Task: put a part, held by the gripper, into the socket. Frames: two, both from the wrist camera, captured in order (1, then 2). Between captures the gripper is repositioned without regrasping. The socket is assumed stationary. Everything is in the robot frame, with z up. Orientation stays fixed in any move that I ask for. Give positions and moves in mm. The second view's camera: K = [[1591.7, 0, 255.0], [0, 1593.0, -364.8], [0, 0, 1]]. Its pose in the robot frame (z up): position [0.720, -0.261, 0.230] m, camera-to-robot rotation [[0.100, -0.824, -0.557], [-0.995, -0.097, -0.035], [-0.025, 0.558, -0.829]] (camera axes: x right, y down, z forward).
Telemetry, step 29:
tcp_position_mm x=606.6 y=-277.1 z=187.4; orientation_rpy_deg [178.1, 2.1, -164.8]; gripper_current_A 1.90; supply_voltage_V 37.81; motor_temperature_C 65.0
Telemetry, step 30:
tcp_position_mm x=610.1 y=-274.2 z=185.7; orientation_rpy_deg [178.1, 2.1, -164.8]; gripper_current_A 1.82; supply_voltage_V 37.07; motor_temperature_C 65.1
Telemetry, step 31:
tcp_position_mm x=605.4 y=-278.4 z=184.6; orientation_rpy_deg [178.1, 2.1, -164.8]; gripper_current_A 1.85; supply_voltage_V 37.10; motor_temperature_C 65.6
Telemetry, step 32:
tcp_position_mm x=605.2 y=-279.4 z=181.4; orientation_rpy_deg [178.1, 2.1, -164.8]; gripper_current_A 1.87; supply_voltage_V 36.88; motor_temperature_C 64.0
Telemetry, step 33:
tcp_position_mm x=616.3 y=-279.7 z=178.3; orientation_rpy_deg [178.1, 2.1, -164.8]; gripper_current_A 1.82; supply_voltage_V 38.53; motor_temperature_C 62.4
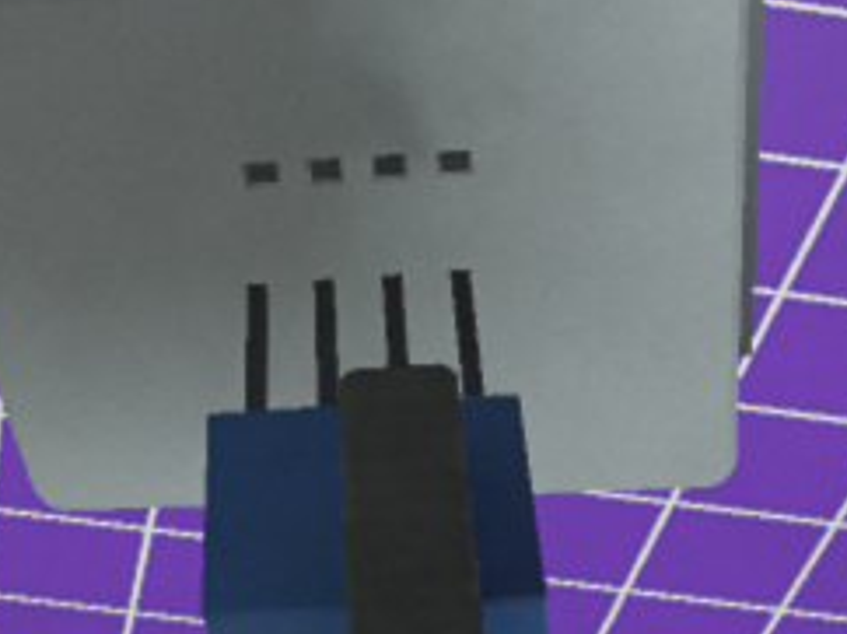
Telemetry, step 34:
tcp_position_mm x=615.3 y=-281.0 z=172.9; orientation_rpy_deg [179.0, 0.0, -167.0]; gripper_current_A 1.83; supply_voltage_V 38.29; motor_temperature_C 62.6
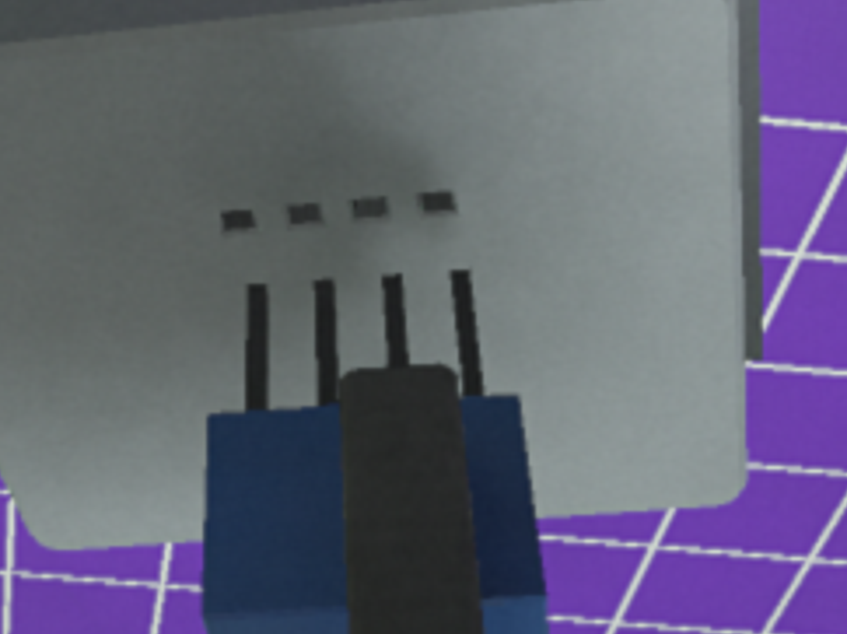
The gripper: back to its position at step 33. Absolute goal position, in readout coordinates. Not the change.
x=616.3 y=-279.7 z=178.3
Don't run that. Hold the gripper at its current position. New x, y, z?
x=615.3 y=-281.0 z=172.9
